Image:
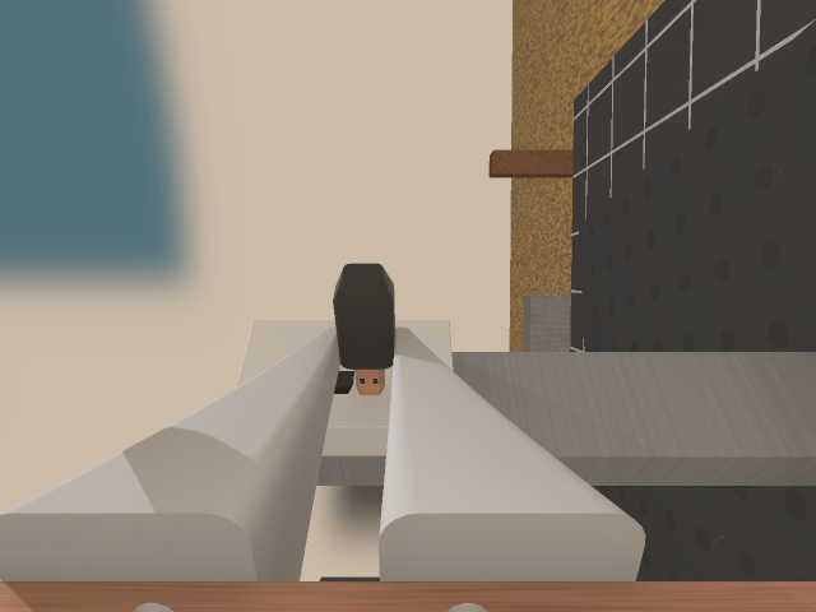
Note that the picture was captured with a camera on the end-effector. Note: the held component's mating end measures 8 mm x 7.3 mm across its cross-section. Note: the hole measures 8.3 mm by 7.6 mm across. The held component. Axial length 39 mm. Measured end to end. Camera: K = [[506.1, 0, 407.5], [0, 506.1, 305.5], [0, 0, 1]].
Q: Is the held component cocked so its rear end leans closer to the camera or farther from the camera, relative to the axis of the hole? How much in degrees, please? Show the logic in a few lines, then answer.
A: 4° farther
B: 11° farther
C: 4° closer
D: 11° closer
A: Tip at [370, 385]
30 mm back along its center line: [364, 301]
If it were straight, that would be at [363, 318]
The difference has a component of 18.1 px farther from the camera
At about 3.15 px/mm, that's 18.1 / 3.15 = 5.7 mm
Its rear end leans asin(5.7 / 30) = 11° that way, so its tip points closer to the camera
So: B

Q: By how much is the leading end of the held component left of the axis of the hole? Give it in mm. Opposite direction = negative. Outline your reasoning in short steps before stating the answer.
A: Tip at [370, 385], hole at [339, 382]
Gap along the axis ≈ 2.1 mm
Pushed straight in, it lands at [371, 389]
Its miss has a component of 30.3 px right
Scale that way ≈ 3.52 px/mm
Offset = 30.3 / 3.52 = 8.6 mm
So: -8.6

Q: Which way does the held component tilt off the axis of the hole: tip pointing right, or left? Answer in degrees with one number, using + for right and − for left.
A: -2

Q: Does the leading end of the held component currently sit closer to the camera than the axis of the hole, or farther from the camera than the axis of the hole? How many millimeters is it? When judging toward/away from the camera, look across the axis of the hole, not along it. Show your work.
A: Tip at [370, 385], hole at [339, 382]
Gap along the axis ≈ 2.1 mm
Pushed straight in, it lands at [371, 389]
Its miss has a component of 12.7 px closer to the camera
Scale that way ≈ 2.98 px/mm
Offset = 12.7 / 2.98 = 4.3 mm
So: Closer, 4.3 mm

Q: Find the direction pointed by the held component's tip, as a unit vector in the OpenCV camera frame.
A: [0.00, 0.79, 0.62]
